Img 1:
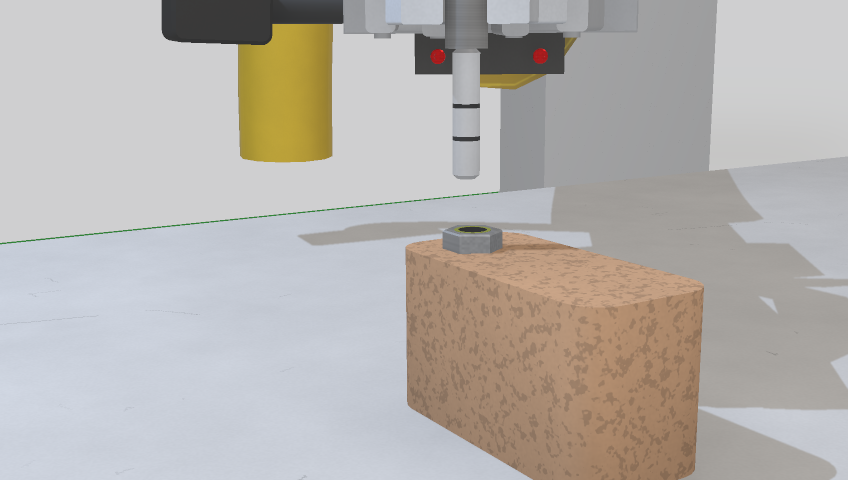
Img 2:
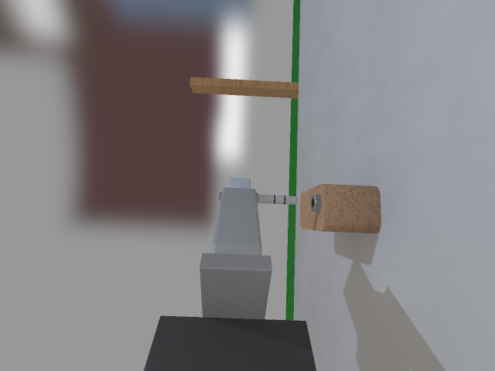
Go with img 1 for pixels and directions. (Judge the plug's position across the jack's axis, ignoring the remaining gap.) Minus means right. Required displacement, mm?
-1.5 mm
